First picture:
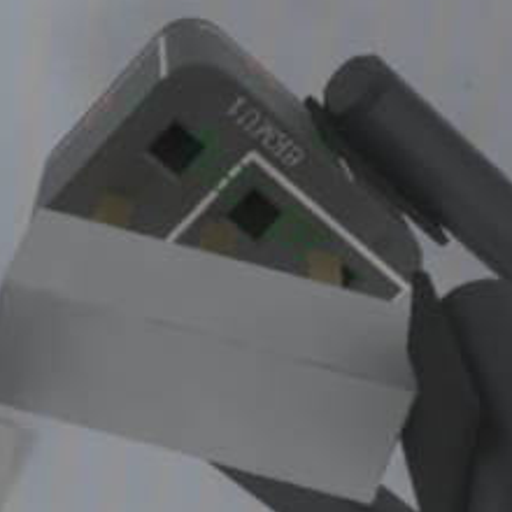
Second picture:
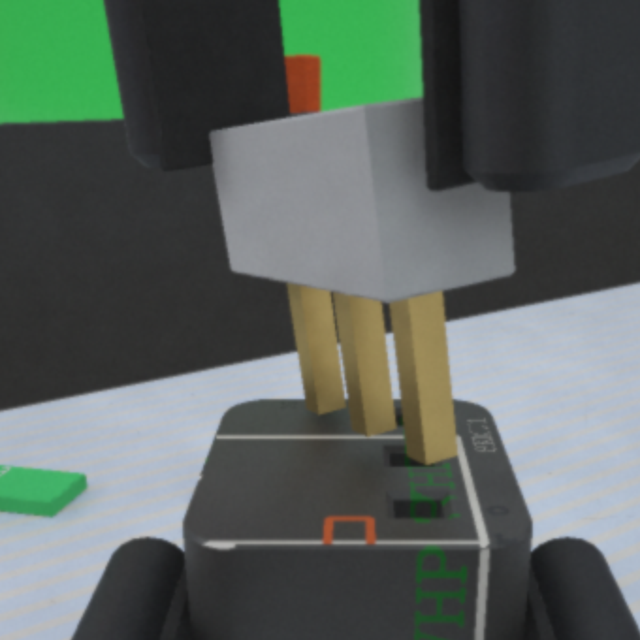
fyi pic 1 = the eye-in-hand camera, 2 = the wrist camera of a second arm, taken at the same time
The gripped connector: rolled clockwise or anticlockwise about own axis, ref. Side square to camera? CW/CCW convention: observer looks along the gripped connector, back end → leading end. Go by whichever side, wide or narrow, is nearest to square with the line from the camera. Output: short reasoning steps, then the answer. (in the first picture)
Across its leading end, its midline runs from (100, 206) to (335, 269)
Square to the camera, that would run from (98, 217) to (339, 257)
So it's rolled about 6° clockwise
Final answer: clockwise
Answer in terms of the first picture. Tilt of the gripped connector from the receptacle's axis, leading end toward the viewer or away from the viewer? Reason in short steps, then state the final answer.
Leading end at (217, 237)
30 mm back along its center line: (193, 382)
If it were straight, that would be at (237, 366)
The difference has a component of 8.7 px away from the viewer
At about 9.83 px/mm, that's 8.7 / 9.83 = 0.9 mm
Its back end leans asin(0.9 / 30) = 2° that way, so its leading end points toward the viewer
Final answer: toward
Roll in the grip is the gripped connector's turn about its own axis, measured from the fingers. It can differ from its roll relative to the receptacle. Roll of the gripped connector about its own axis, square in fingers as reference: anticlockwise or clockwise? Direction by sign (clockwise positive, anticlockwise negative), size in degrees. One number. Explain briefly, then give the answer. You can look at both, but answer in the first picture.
Across its leading end, its midline runs from (100, 206) to (335, 269)
Square in the fingers, that would run from (97, 233) to (341, 242)
So it's rolled about 14° clockwise
Final answer: 14
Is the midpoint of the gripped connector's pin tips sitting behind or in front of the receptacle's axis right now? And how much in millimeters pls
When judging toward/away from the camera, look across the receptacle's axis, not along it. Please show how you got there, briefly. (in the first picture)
The first picture: leading end at (217, 237), receptacle at (254, 217)
The second picture: leading end at (374, 429), receptacle at (412, 455)
Let g be the gap along the axis, d the offset away from the first picture's camera, and s the offset to the right in the first picture
s ≈ -4.6 mm
In the first picture it looks 1.3 mm out along the axis: 0.38 g + 0.93 d + 0.04 s = 1.3
In the second picture it looks 2.7 mm out along the axis: 0.92 g - 0.32 d - 0.21 s = 2.7
Solving: g = 2.1 mm, d = 0.7 mm
Final answer: behind, 0.7 mm
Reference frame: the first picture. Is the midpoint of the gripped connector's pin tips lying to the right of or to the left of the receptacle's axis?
left
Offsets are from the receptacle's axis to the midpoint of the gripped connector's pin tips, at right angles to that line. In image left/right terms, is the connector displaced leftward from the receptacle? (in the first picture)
Yes
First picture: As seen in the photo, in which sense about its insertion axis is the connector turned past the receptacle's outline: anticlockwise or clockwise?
anticlockwise
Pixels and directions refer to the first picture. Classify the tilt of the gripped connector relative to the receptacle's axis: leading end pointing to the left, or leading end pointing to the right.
right
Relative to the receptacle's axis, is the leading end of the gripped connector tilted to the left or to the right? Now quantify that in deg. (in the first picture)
right, 8°
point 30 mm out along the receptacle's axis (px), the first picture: (284, 339)
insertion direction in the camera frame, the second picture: [0.00, 0.91, 0.42]
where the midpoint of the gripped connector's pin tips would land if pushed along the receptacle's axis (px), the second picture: (373, 447)
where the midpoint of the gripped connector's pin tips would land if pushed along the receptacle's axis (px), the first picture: (216, 230)
